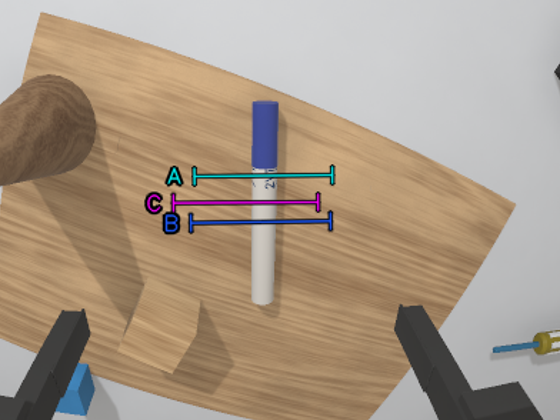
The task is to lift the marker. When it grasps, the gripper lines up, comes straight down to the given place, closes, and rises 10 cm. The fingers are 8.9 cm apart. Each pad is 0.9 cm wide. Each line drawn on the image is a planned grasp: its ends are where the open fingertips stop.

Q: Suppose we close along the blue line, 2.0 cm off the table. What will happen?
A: The fingers miss it, and close on air.
